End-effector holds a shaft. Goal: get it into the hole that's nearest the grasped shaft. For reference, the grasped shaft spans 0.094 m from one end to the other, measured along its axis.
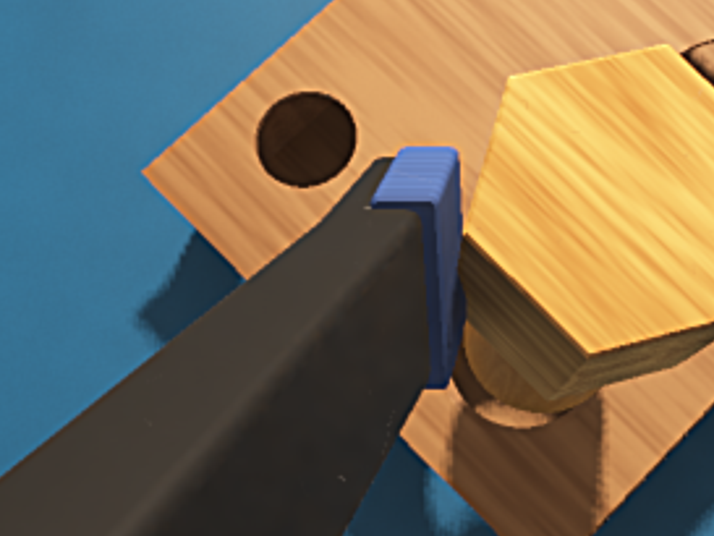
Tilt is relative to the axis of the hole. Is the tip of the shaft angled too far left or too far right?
Too far left
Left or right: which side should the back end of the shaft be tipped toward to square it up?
Left
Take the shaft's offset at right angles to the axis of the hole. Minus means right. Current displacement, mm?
-4.8 mm
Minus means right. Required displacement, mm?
4.8 mm
